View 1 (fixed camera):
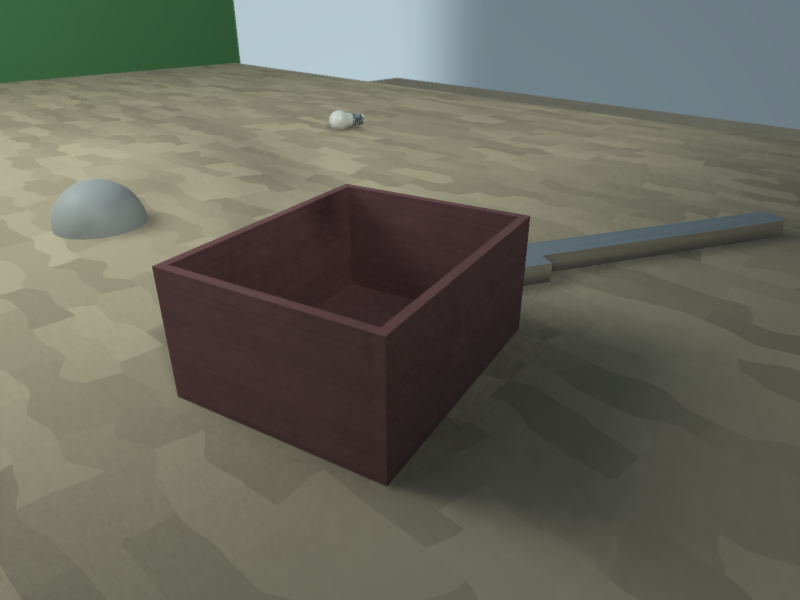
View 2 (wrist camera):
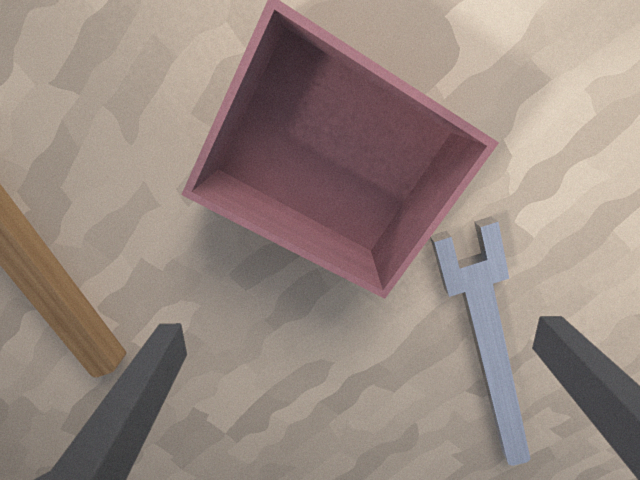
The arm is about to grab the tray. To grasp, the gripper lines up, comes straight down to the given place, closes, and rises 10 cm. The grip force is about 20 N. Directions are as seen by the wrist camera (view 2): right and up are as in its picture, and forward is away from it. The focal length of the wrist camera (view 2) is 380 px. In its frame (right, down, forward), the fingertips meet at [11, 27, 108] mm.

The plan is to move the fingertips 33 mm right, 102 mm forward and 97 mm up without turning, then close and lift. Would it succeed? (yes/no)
yes

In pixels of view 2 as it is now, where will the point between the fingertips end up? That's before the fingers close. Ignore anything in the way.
[400, 113]

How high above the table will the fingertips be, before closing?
23 mm

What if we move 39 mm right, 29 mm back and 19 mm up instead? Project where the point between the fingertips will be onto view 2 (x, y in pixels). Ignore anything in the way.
[560, 280]

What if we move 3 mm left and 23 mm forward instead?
[343, 319]

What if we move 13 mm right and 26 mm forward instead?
[387, 317]
